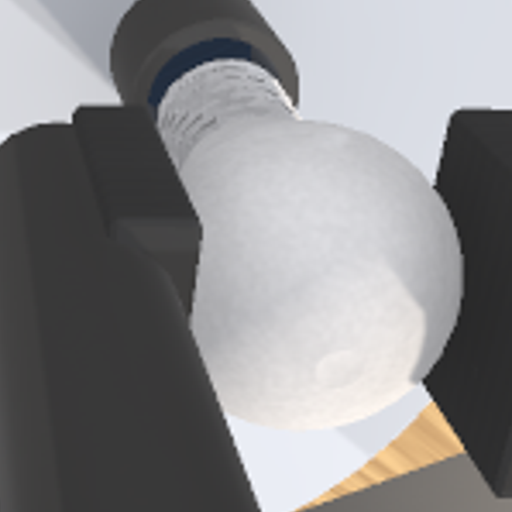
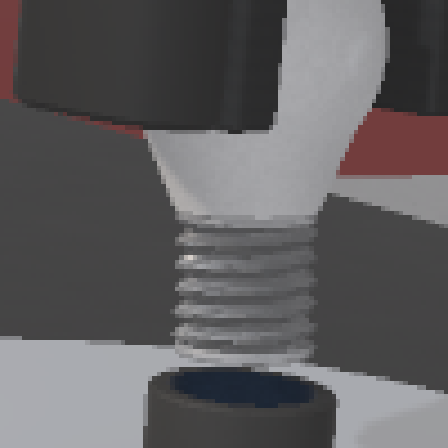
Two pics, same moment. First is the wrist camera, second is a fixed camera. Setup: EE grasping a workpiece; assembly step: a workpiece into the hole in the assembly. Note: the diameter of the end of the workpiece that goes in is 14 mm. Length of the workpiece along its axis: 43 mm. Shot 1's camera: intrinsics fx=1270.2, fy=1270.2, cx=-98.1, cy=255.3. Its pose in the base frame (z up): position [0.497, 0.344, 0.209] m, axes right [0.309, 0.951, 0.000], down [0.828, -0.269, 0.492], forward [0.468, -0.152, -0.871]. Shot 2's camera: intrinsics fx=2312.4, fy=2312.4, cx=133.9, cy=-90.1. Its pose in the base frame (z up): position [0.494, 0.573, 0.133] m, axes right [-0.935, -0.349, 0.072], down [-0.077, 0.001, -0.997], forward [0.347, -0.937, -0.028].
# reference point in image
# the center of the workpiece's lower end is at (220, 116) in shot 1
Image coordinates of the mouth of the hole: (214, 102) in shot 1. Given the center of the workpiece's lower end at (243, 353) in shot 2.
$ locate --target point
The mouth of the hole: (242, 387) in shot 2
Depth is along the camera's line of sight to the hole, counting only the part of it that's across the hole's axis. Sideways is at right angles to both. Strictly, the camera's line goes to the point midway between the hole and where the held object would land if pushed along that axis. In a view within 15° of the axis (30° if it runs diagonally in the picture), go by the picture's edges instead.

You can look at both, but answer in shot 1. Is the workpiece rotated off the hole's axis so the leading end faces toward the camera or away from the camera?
Toward
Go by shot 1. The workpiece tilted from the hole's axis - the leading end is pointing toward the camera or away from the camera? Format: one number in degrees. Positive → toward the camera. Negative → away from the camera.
3
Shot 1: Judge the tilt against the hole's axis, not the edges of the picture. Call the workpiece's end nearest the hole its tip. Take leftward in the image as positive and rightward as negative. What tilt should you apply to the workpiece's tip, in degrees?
2°
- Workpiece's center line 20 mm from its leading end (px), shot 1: (265, 213)
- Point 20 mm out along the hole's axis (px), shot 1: (259, 183)
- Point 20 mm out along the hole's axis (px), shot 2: (257, 182)
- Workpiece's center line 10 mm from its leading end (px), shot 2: (245, 250)
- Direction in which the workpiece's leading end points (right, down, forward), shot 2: [-0.02, 1.00, -0.01]
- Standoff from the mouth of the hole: 3.2 mm
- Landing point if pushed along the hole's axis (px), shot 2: (241, 387)
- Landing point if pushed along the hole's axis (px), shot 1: (213, 104)
